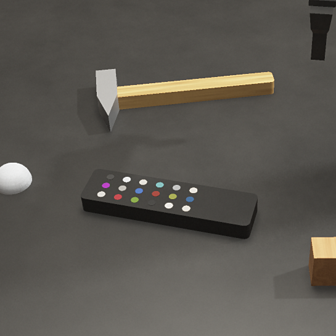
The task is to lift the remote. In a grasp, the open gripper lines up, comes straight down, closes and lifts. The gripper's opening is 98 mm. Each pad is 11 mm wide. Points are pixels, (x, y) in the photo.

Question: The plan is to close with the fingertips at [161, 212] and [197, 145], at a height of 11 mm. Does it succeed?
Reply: No
